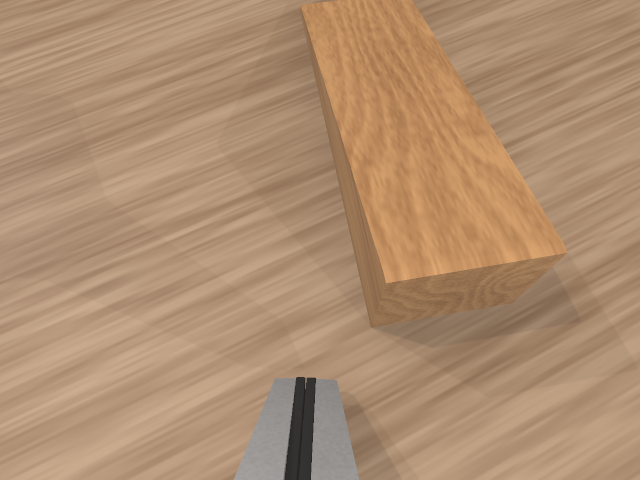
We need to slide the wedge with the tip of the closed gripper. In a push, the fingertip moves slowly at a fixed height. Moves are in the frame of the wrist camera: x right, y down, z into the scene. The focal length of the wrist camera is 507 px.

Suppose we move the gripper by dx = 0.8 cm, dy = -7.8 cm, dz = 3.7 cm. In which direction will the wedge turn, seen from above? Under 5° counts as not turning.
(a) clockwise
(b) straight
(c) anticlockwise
a
